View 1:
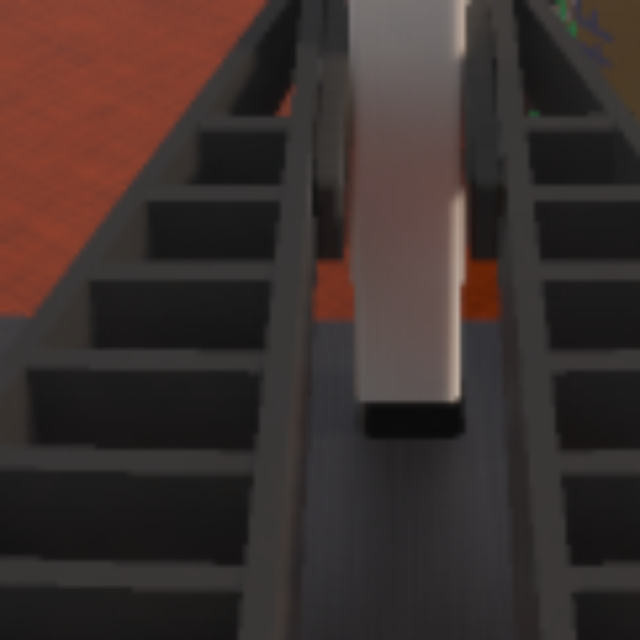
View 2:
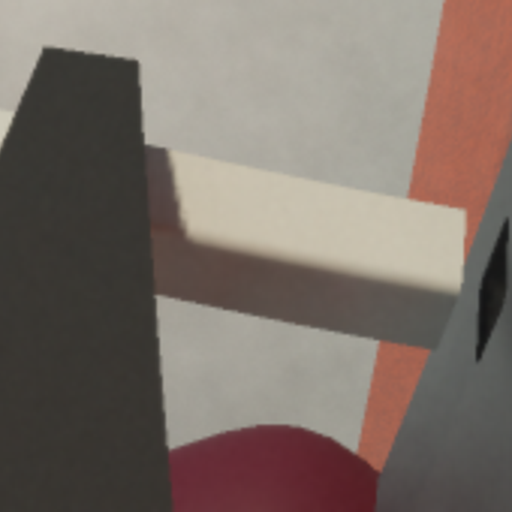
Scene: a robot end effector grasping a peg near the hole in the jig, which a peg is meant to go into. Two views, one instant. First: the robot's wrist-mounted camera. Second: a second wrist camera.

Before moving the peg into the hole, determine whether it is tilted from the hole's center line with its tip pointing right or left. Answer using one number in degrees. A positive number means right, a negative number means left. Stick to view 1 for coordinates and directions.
0.0

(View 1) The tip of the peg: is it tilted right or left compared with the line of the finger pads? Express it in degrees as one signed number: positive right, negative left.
0.0

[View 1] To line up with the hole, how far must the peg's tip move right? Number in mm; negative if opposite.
0

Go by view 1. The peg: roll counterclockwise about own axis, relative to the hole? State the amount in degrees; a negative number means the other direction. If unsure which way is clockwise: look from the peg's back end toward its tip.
0.0
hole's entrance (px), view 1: (411, 404)
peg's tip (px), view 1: (407, 370)
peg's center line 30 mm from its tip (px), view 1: (407, 114)
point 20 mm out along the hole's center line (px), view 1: (412, 243)
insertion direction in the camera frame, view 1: [0.00, 0.88, 0.47]
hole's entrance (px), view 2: (492, 290)
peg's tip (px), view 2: (450, 280)
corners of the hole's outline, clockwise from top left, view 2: (508, 211), (506, 297), (475, 368), (479, 283)
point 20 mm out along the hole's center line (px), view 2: (277, 249)
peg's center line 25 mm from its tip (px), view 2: (182, 226)
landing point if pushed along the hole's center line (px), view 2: (491, 287)
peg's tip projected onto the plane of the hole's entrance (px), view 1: (407, 400)
